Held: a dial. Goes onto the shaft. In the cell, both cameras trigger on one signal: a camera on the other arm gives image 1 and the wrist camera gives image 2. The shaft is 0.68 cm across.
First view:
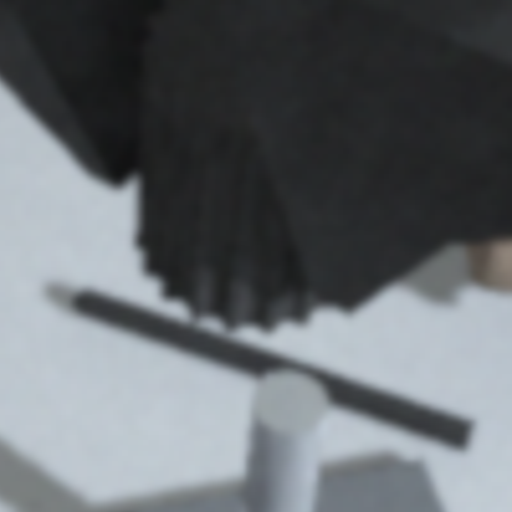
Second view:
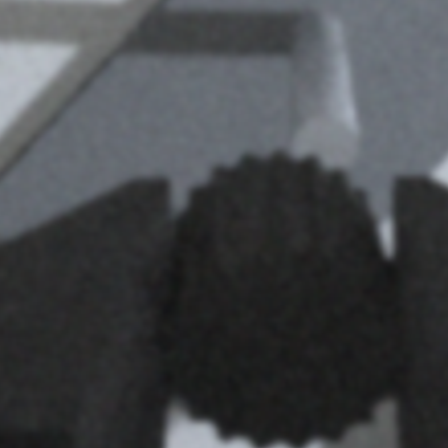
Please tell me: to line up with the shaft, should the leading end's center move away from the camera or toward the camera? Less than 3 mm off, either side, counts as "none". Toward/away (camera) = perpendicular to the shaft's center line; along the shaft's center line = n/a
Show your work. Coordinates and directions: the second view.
The second view: leading end at (275, 240), shaft at (325, 147)
The first view: leading end at (246, 243), shaft at (290, 402)
Let g be the gap along the axis, d the offset away from the second view's camera, and s the offset to the right in the second view
s ≈ -4.8 mm
In the second view it looks 8.3 mm out along the axis: 0.35 g + 0.94 d + 0.05 s = 8.3
In the first view it looks 12.0 mm out along the axis: 0.58 g - 0.74 d - 0.35 s = 12.0
Solving: g = 19.9 mm, d = 1.7 mm
Final answer: none

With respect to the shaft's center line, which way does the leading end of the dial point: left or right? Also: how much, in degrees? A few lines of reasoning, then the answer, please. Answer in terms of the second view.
Leading end at (275, 240)
20 mm back along its center line: (284, 345)
If it were straight, that would be at (272, 345)
The difference has a component of 11.8 px right
At about 13.66 px/mm, that's 11.8 / 13.66 = 0.9 mm
Its rear end leans asin(0.9 / 20) = 3° that way, so its leading end points left
Final answer: left, 3 degrees
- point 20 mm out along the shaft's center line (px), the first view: (308, 256)
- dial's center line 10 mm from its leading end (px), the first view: (257, 158)
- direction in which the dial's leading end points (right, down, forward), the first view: [0.01, 0.71, 0.71]
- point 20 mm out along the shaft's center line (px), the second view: (330, 223)
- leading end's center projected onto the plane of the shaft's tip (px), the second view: (278, 163)
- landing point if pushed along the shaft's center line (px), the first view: (234, 388)

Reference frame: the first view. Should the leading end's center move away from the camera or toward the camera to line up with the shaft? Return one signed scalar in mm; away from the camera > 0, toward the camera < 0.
-0.7

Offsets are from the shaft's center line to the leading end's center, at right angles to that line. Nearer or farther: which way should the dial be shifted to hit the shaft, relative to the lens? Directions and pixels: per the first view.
Nearer
